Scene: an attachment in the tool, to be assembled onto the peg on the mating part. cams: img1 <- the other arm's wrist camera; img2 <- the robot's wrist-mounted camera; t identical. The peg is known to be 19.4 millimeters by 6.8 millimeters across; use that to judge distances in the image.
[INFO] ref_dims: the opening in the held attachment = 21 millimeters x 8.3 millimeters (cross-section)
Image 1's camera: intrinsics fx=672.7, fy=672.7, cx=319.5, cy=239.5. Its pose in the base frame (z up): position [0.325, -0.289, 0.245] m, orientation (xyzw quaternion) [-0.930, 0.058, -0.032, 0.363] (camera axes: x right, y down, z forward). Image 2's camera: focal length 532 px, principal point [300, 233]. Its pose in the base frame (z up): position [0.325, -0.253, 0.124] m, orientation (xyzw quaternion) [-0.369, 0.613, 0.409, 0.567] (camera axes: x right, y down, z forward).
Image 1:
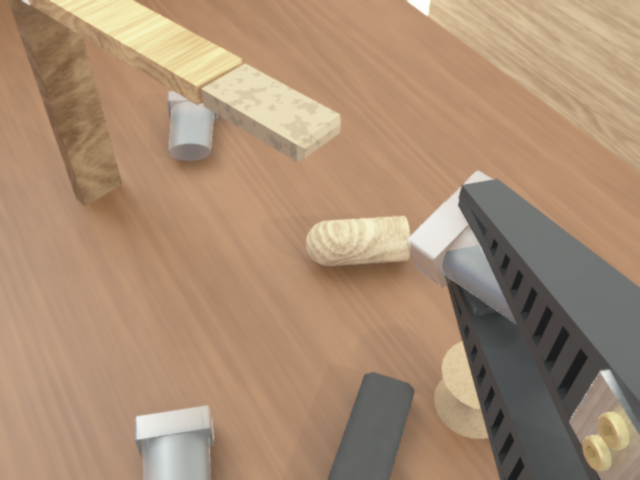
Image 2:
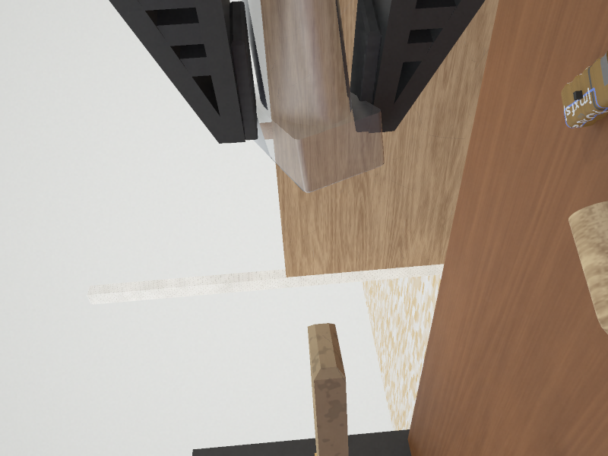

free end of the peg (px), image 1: [323, 140]
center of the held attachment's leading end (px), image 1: [446, 220]
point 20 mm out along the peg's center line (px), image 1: [375, 170]
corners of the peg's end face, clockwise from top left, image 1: [305, 148], [340, 123], [340, 132], [305, 157]
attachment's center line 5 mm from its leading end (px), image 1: [460, 229]
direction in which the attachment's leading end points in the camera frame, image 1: [-0.63, -0.51, 0.59]
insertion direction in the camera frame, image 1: [-0.75, -0.49, 0.44]
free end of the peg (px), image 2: [324, 344]
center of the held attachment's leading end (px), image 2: [311, 149]
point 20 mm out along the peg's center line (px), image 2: [320, 267]
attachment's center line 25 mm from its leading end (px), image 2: [288, 4]
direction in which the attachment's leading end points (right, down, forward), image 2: [0.15, 0.80, 0.58]
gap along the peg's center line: 46.7 mm
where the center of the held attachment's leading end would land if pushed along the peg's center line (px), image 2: [323, 354]
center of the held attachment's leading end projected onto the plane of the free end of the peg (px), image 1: [314, 144]
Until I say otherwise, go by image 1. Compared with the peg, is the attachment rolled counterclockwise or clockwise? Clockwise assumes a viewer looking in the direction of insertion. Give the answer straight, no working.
counterclockwise
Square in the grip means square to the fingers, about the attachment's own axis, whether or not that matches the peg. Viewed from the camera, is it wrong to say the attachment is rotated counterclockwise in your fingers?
No
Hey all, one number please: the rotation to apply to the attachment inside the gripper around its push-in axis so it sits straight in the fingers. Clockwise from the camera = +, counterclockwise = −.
20°
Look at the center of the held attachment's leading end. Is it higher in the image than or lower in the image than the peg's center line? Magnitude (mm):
lower, 2.2 mm
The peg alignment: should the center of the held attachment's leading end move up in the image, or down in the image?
up
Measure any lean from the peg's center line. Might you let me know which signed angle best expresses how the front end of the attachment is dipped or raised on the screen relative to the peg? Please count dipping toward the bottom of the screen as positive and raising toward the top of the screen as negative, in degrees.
-3°
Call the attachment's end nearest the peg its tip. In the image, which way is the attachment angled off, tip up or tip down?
Tip up
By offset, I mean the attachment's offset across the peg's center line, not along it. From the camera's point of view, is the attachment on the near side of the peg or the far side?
The near side.
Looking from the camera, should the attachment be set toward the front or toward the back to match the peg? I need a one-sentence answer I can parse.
It should be set toward the back.
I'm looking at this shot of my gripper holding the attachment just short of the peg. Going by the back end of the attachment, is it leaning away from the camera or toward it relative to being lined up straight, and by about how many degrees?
Toward the camera, 11°
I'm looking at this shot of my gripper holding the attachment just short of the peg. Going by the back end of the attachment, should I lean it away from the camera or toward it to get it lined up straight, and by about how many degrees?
Away from the camera, 11°
